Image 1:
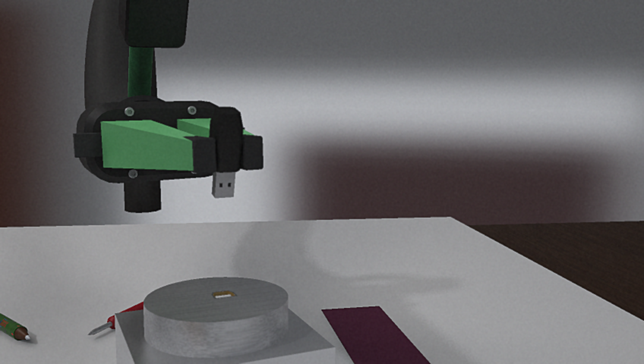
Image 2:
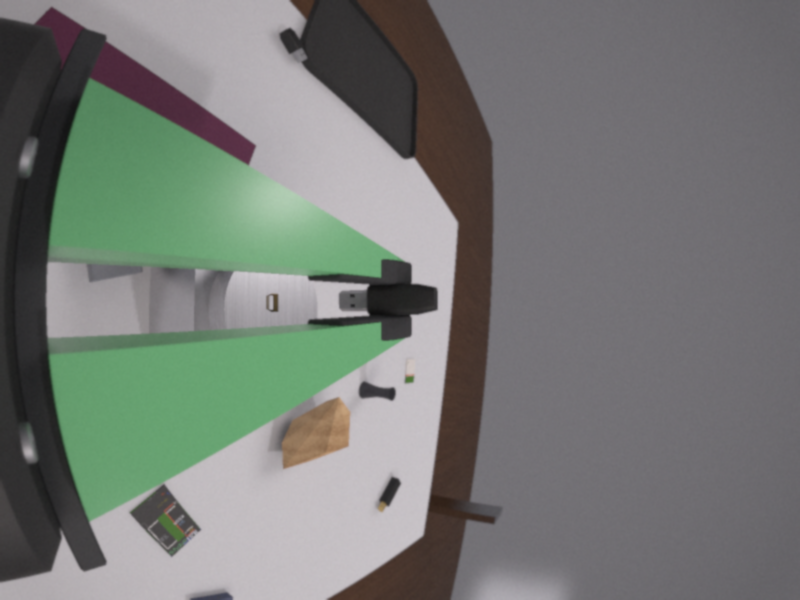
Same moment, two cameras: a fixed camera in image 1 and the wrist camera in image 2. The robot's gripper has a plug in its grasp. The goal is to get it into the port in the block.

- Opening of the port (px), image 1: [223, 294]
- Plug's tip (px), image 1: [221, 194]
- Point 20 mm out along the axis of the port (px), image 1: [222, 247]
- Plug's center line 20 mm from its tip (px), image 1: [224, 148]
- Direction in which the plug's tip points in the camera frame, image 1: [-0.12, 0.93, 0.34]
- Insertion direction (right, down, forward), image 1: [-0.01, 0.99, 0.14]
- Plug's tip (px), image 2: [342, 301]
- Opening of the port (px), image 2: [272, 302]
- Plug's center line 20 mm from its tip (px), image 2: [392, 299]
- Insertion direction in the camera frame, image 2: [-0.88, 0.02, 0.47]
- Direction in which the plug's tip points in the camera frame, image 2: [-0.97, 0.02, 0.24]
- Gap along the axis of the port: 42.1 mm
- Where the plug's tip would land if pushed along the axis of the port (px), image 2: [271, 302]
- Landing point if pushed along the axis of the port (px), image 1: [222, 293]
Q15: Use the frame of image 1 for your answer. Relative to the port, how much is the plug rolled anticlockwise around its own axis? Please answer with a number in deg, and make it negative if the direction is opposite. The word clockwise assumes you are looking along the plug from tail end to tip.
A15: +2.0
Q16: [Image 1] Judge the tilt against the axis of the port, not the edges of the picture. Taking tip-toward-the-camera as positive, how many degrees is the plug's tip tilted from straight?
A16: -13.2 degrees
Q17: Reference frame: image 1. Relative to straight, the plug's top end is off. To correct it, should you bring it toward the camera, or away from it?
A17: away
